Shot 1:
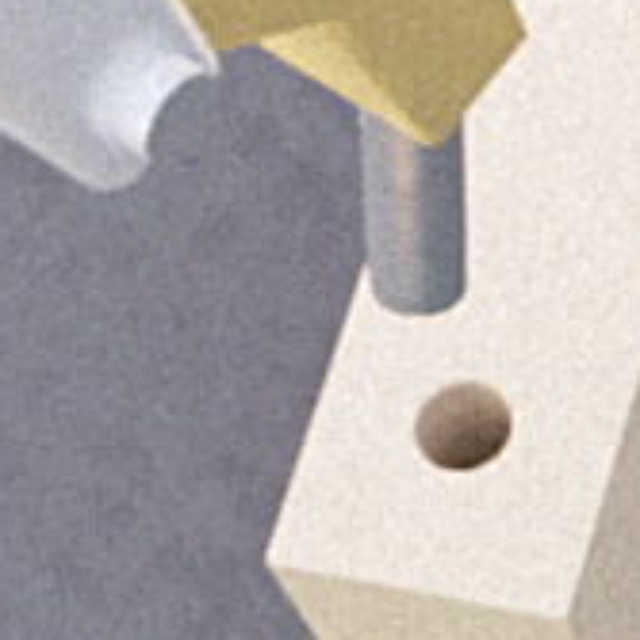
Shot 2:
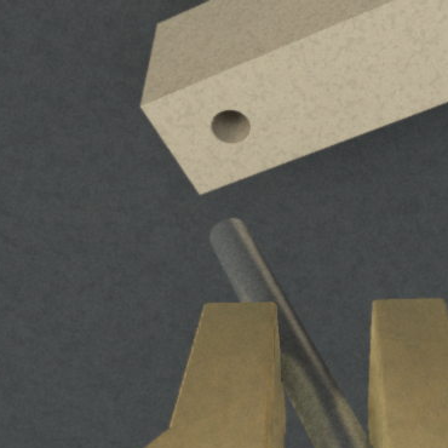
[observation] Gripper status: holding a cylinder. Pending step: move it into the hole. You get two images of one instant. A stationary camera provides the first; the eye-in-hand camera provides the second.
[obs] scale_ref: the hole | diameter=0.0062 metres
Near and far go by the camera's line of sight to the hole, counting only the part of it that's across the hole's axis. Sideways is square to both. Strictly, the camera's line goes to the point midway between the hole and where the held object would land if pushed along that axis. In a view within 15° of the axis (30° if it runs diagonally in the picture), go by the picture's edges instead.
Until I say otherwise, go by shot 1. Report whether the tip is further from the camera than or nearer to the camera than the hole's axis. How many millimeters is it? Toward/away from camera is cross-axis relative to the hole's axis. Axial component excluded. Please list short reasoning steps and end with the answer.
Shot 1: tip at [419, 283], hole at [463, 425]
Shot 2: tip at [228, 234], hole at [231, 127]
Let g be the gap along the axis, d the offset away from shot 1's camera, and s the offset to the right in shot 1
s ≈ 1.5 mm
In shot 1 it looks 8.3 mm out along the axis: 0.45 g + 0.89 d - 0.01 s = 8.3
In shot 2 it looks 14.9 mm out along the axis: 0.55 g - 0.79 d + 0.27 s = 14.9
Solving: g = 23.0 mm, d = -2.3 mm
Answer: 2.3 mm nearer
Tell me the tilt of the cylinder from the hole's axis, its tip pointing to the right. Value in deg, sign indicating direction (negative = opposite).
-17
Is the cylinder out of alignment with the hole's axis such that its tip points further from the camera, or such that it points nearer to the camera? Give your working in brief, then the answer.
Tip at [419, 283]
10 mm back along its center line: [415, 156]
If it were straight, that would be at [380, 203]
The difference has a component of 32.9 px further from the camera
At about 15.87 px/mm, that's 32.9 / 15.87 = 2.1 mm
Its rear end leans asin(2.1 / 10) = 12° that way, so its tip points nearer to the camera
Answer: Nearer
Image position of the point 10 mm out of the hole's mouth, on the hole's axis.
[429, 358]
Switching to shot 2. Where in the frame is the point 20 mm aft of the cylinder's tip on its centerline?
[276, 323]
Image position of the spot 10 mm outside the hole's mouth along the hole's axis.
[228, 165]
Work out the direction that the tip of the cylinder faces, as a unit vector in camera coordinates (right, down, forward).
[-0.38, -0.64, 0.67]
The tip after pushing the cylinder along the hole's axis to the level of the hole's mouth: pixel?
[234, 141]
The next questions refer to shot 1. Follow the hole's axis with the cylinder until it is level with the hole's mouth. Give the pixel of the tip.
[499, 443]
